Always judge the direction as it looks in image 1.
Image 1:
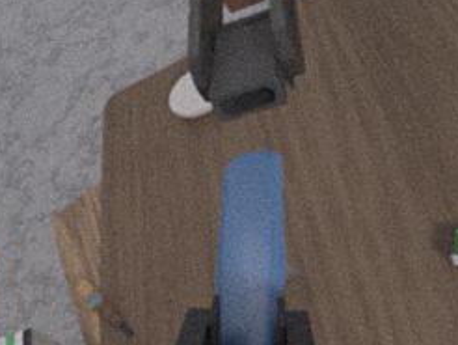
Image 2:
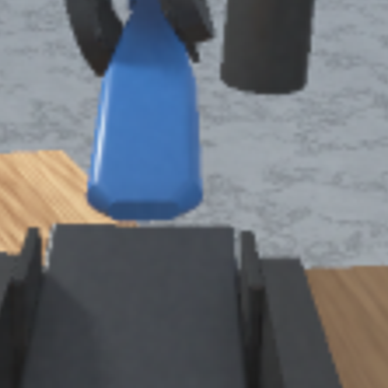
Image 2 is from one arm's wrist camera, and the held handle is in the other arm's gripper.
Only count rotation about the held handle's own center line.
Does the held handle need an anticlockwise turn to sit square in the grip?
No
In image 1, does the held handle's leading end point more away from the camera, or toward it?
Away
